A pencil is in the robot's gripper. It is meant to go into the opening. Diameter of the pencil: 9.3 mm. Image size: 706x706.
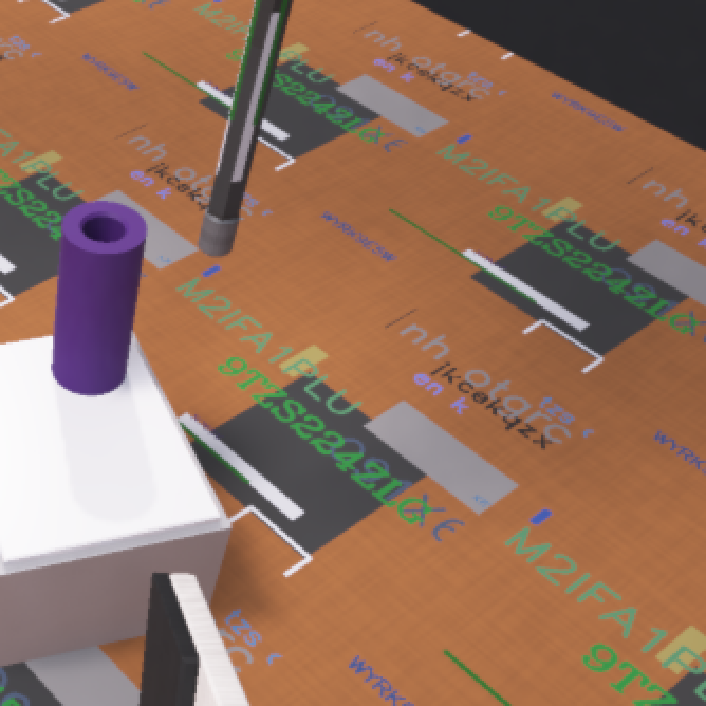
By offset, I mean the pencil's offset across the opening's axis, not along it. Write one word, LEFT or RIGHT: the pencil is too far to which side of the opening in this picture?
RIGHT
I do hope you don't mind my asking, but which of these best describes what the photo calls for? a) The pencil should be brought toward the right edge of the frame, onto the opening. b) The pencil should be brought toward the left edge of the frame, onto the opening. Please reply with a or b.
b
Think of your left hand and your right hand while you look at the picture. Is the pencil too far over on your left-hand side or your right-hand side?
It's too far over on the right-hand side.
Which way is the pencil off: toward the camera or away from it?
Toward the camera, 16.5 mm.
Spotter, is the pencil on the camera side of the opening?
Yes
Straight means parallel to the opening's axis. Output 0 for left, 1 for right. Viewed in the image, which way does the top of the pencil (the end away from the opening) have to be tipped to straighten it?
0
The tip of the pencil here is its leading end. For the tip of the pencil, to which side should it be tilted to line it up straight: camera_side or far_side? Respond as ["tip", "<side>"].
["tip", "far_side"]
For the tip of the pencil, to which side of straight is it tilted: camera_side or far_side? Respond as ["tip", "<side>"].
["tip", "camera_side"]
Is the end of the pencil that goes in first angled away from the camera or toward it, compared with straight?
toward
